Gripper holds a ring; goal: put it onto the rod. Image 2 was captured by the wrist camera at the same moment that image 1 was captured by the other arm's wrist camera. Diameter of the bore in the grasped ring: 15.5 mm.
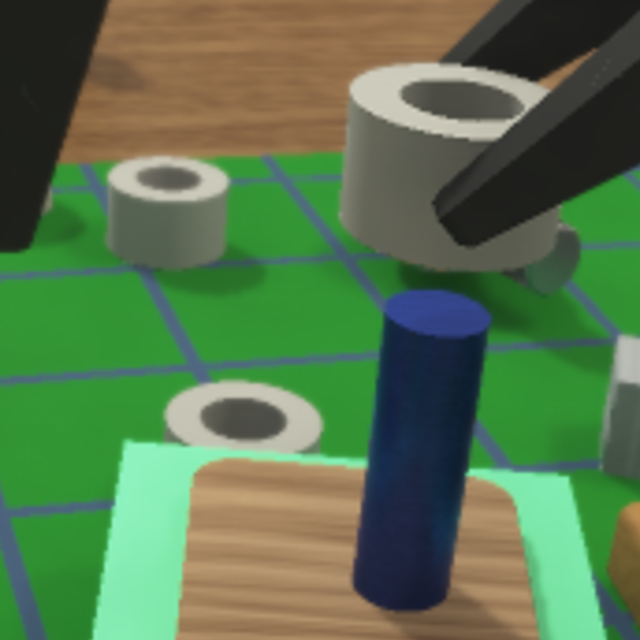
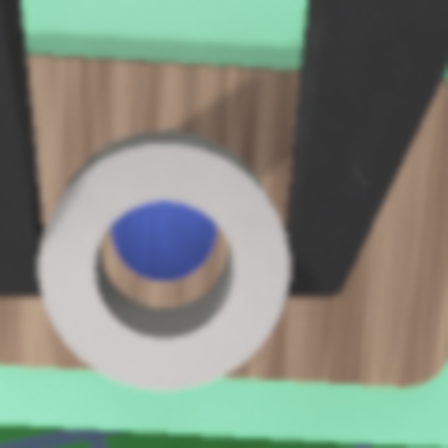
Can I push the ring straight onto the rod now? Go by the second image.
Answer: Yes. It's lined up and straight, so guide it straight on.
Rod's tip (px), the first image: (437, 312)
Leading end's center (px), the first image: (447, 226)
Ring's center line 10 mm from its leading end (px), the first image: (456, 152)
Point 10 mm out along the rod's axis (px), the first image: (446, 241)
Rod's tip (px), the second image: (163, 229)
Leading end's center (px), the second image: (164, 245)
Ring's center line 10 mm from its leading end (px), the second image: (164, 259)
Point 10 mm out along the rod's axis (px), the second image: (163, 242)
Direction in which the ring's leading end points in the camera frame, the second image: [0.00, -0.33, 0.94]
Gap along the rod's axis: 12.0 mm
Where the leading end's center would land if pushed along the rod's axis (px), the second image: (164, 230)
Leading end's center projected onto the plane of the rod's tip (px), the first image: (437, 312)
